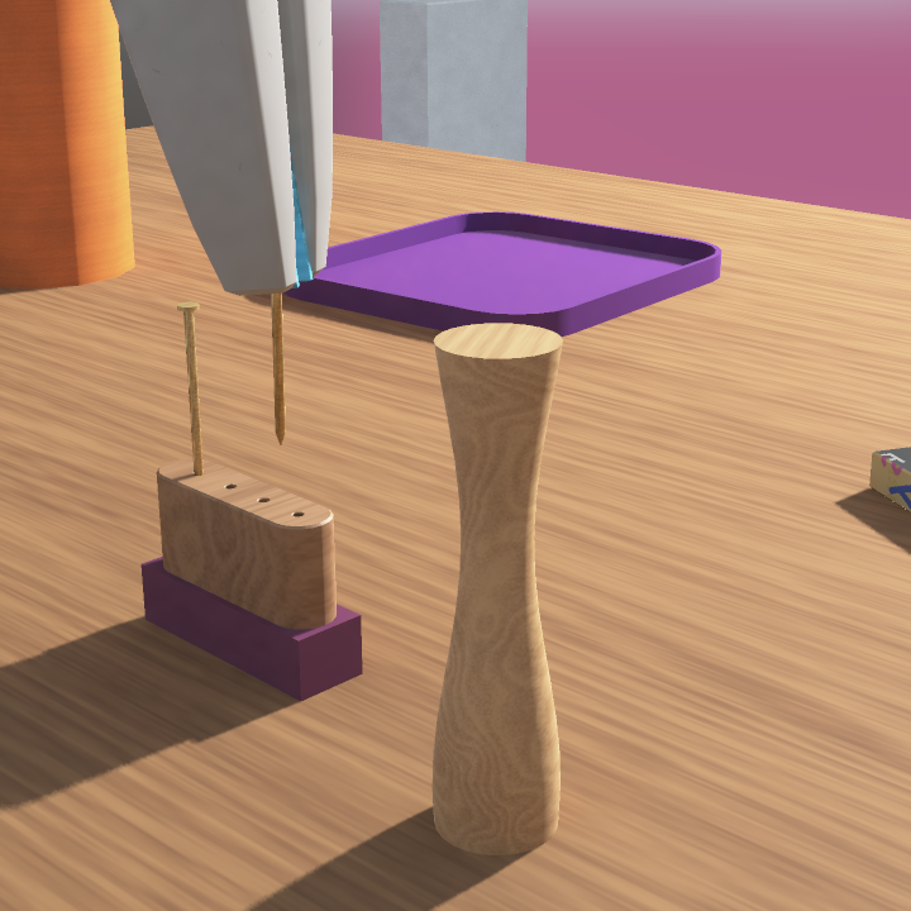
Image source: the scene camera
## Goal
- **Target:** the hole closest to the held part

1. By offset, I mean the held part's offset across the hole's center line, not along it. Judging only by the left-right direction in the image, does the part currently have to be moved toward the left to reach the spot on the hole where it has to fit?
No
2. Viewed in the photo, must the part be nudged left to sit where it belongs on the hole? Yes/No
No
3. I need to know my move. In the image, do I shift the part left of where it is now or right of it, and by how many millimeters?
Right of it, 3 mm
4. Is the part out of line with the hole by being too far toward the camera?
No
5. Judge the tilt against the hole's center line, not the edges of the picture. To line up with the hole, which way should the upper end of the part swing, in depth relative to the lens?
Away from the lens
